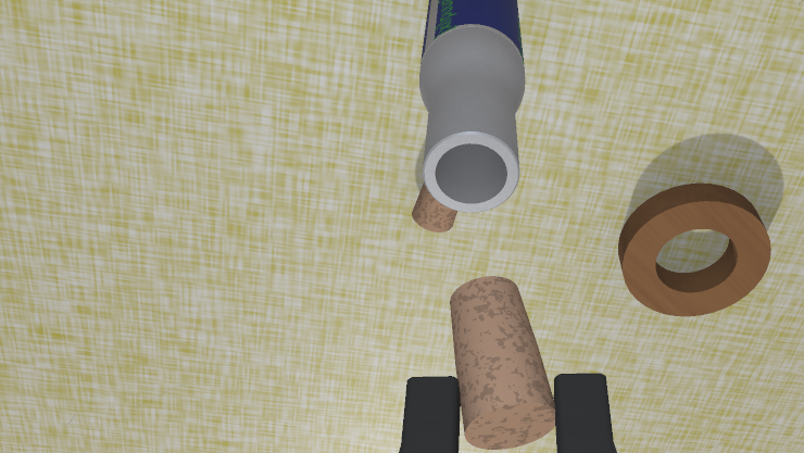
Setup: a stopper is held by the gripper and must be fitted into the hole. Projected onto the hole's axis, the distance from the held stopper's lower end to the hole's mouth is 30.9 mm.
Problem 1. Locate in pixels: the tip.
[484, 297]
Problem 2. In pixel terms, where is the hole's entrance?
[471, 174]
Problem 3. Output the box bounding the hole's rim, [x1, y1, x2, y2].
[435, 143, 507, 203]
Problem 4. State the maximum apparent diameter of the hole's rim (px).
72 px
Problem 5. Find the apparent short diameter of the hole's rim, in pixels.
60 px
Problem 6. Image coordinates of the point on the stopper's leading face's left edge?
[449, 302]
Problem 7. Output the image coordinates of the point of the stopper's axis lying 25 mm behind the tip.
[510, 420]
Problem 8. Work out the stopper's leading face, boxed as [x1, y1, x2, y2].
[449, 276, 518, 317]
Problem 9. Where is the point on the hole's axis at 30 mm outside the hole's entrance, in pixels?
[470, 264]
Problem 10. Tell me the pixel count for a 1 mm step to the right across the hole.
4.7
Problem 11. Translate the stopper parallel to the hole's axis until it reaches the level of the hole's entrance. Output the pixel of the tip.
[483, 201]
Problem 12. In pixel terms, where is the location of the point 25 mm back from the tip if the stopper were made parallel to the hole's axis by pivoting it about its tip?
[485, 402]
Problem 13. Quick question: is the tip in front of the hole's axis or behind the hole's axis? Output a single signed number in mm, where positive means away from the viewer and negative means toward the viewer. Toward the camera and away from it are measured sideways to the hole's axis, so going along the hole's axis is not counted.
+7.1
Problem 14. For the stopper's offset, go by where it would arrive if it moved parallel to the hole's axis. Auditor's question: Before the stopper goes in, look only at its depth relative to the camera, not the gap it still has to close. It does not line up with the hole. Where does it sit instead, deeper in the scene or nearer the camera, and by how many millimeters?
Deeper in the scene, 7.1 mm
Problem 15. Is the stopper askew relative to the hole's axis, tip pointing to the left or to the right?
Left
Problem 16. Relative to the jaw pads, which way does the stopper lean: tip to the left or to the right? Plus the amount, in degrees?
Left, 10 degrees
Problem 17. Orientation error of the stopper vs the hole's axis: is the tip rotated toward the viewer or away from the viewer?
Toward
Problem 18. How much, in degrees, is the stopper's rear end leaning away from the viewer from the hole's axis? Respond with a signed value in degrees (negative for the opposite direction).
+13
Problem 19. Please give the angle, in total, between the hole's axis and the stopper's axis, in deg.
16 degrees
